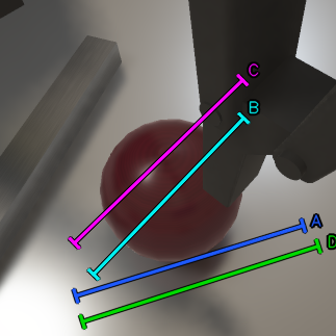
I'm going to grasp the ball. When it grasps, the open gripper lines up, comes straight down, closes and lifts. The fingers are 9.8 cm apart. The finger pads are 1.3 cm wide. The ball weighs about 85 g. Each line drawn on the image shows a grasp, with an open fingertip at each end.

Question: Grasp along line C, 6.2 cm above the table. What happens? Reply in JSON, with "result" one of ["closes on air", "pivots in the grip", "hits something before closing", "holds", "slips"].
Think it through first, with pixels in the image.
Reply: Open fingertips: (74, 243) and (242, 80)
Way in: clear.
The fingers overlap it by 0.3 cm from their tips.
They meet a corner or a slope.
That's too steep for friction to hold.
Answer: {"result": "slips"}
